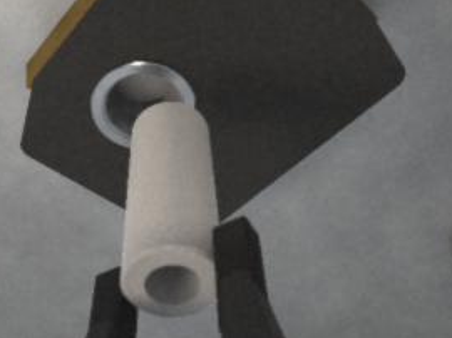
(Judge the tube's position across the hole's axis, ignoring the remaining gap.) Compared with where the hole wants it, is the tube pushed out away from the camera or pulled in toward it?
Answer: Pulled in
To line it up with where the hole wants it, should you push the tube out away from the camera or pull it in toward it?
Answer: Push out
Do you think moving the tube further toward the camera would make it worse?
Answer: Yes
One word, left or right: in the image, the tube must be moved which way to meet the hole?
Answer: left
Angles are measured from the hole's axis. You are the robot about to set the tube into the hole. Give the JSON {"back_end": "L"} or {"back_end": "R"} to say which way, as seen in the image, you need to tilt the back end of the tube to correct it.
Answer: {"back_end": "R"}
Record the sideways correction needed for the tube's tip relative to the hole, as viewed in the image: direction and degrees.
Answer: Left, 2°
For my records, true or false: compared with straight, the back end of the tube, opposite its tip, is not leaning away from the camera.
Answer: True
